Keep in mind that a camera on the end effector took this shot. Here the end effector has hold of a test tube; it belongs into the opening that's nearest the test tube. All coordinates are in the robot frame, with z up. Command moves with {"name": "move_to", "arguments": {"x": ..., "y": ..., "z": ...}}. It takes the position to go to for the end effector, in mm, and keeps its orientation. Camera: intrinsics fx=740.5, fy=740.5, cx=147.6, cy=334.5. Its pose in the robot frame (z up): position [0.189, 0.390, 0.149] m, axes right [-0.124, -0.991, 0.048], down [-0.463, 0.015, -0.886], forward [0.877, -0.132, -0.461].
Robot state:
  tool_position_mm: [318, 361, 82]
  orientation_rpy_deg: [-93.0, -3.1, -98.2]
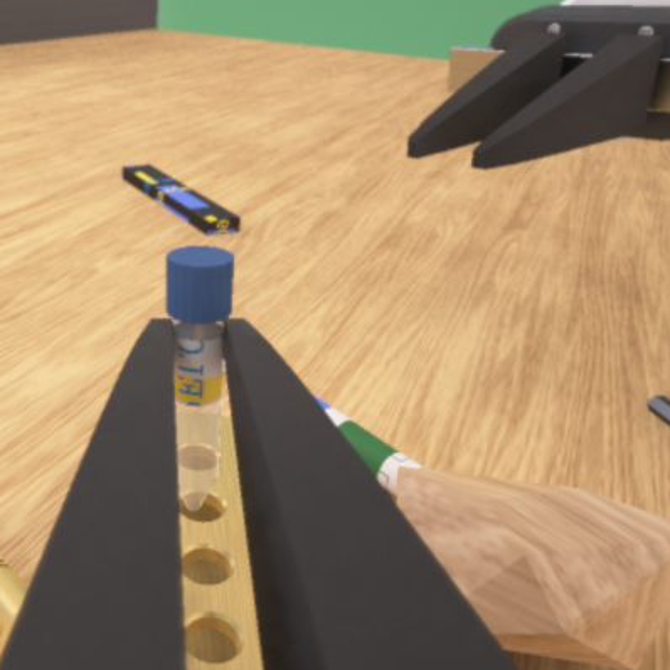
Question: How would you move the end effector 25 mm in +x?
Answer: {"name": "move_to", "arguments": {"x": 343, "y": 361, "z": 82}}
